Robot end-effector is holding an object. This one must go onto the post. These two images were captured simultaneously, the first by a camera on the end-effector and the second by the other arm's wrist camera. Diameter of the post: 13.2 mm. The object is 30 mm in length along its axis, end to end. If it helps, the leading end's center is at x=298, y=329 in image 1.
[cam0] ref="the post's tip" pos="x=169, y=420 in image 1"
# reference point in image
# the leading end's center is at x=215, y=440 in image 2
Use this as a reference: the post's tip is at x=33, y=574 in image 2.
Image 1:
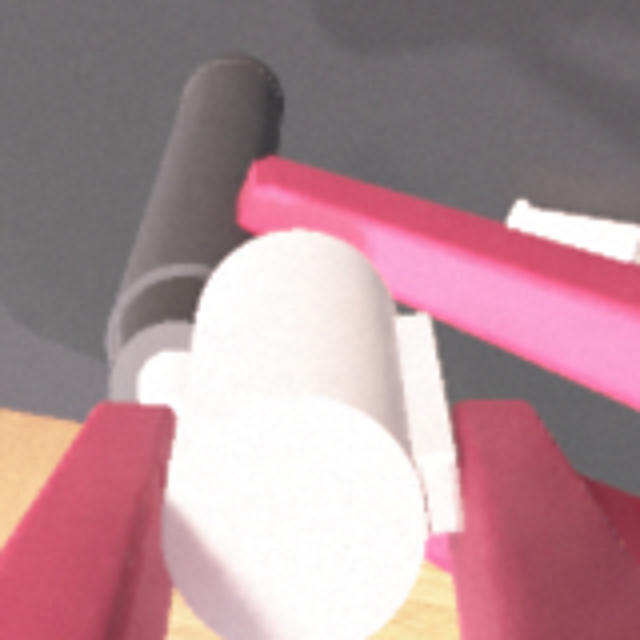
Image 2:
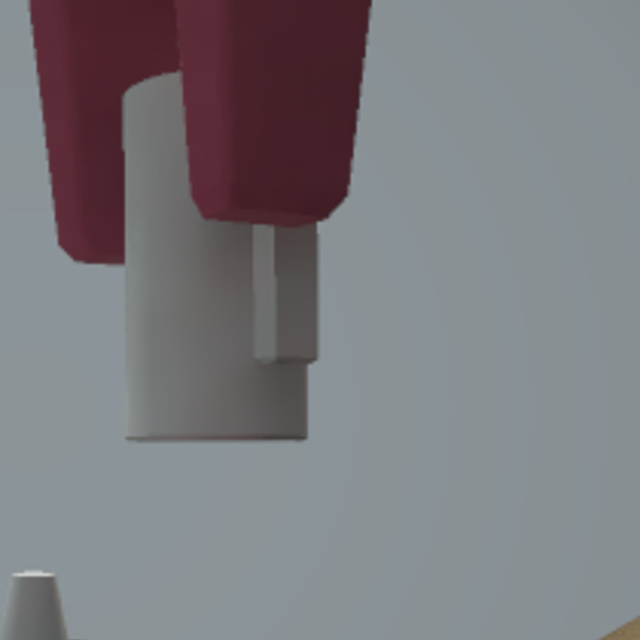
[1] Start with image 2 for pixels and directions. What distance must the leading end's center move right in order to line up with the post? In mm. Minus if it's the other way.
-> -16.2
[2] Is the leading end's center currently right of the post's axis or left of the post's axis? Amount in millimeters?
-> right, 16.2 mm
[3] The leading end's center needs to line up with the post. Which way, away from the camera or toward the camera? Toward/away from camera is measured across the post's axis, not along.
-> away
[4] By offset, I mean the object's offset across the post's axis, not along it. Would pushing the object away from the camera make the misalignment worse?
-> No
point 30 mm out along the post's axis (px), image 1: x=129, y=616
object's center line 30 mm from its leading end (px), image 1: x=293, y=523
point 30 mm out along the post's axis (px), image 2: x=33, y=247
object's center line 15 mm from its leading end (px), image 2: x=214, y=269
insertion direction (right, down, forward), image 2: [0.00, 1.00, -0.04]
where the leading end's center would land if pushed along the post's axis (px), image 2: x=216, y=579
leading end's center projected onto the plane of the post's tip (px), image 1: x=299, y=275
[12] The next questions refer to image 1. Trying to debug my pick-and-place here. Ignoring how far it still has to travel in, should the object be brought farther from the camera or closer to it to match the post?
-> Farther
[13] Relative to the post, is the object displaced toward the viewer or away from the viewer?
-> Toward the viewer
